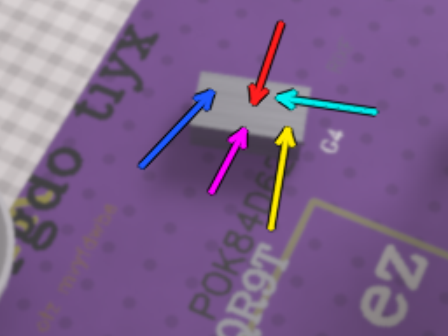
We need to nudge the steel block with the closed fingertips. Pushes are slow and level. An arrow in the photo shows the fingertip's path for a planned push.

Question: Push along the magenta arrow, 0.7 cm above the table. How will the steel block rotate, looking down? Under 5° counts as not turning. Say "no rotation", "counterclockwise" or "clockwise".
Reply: no rotation

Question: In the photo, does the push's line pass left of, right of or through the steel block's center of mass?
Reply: Through it

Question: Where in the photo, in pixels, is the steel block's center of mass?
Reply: [249, 116]

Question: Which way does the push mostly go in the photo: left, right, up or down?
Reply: up

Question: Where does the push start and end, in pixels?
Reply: From [211, 191] to [243, 130]
